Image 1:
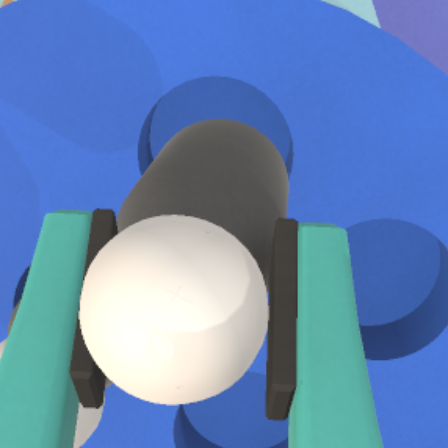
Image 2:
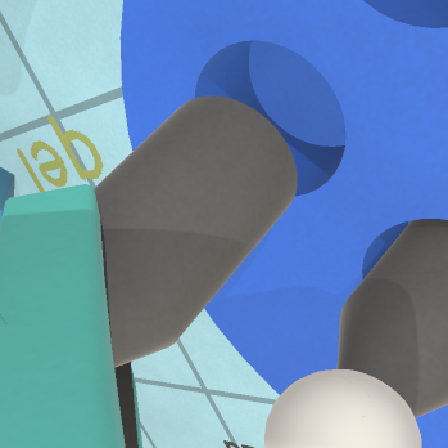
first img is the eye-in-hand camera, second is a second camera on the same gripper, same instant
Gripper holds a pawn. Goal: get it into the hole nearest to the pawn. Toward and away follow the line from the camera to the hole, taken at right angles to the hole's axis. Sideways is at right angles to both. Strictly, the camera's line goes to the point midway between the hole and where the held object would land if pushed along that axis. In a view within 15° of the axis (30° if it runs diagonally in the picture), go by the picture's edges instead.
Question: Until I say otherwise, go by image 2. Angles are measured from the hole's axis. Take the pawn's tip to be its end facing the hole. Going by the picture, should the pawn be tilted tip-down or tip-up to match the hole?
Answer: tip-down

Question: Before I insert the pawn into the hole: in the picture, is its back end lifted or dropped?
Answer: Dropped

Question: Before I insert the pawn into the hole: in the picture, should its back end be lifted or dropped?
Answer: Lifted

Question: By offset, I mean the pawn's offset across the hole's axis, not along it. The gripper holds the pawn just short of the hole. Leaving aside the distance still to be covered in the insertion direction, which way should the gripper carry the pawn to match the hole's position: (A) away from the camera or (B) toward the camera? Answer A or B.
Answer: A

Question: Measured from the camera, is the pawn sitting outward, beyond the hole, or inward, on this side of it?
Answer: Inward

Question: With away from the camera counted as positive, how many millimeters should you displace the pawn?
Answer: 3 mm
